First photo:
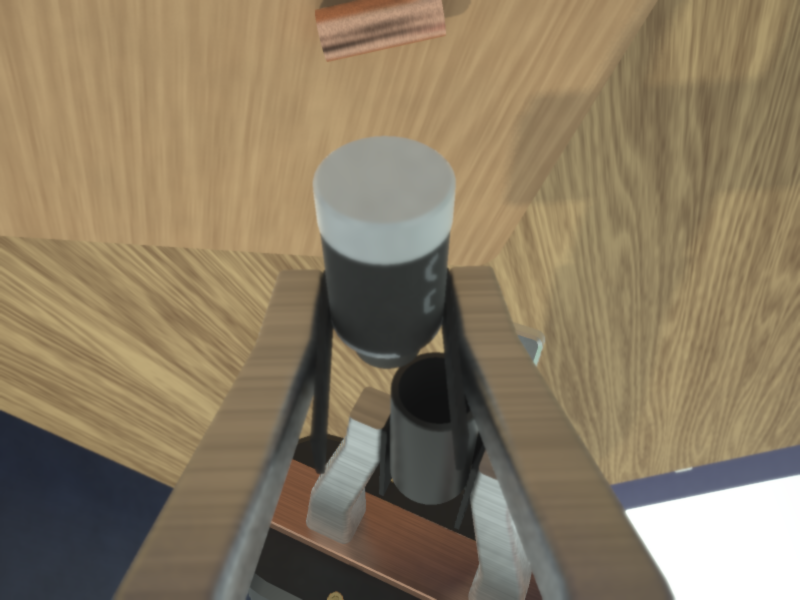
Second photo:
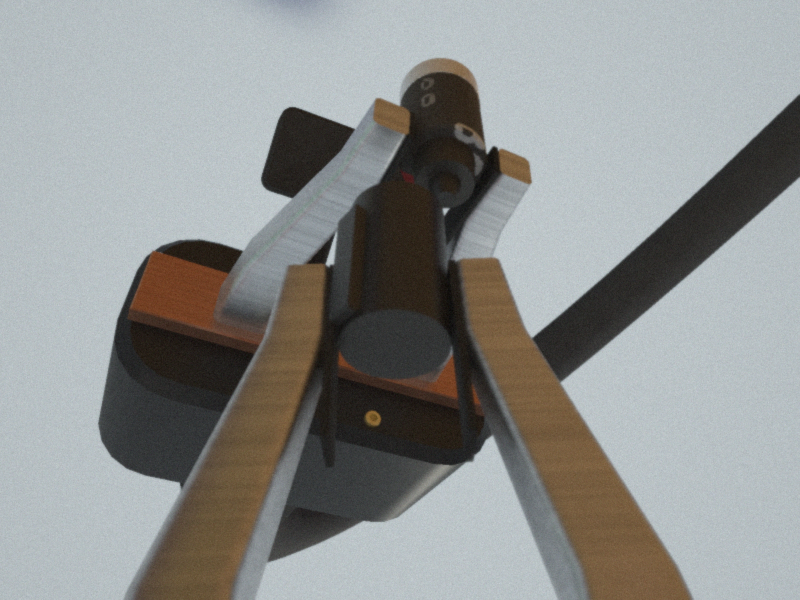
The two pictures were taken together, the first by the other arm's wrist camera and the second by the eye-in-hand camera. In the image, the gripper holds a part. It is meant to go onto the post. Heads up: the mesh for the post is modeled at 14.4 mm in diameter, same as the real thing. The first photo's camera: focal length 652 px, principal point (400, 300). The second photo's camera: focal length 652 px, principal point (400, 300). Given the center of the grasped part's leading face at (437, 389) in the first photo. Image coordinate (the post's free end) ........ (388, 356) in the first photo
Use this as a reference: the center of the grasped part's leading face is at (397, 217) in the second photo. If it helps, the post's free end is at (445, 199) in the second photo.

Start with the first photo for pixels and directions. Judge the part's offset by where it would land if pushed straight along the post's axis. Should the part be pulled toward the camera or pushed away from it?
pushed
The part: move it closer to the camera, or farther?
Farther
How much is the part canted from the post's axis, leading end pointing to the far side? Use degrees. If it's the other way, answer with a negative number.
2
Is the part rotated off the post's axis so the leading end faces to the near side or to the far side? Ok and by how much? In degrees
Far side, 2 degrees
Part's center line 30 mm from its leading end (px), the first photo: (430, 460)
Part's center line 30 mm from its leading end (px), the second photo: (394, 333)
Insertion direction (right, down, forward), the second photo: [0.01, -0.72, 0.69]
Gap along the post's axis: 8 mm
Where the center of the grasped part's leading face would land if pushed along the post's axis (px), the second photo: (397, 194)
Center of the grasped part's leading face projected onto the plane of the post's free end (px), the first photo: (439, 367)
